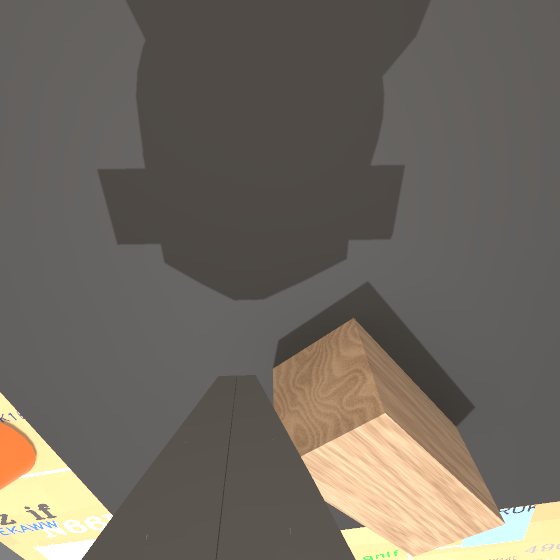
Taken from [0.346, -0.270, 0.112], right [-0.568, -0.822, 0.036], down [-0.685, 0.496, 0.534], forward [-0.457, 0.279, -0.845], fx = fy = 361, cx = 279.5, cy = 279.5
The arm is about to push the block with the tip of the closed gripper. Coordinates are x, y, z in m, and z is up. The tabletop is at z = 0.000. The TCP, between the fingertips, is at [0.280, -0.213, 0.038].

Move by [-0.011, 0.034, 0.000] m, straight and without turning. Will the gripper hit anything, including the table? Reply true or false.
false

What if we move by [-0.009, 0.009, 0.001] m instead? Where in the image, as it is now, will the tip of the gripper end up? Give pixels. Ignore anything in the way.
[234, 420]

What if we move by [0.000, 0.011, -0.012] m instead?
[215, 375]

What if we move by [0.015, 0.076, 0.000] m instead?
[34, 459]
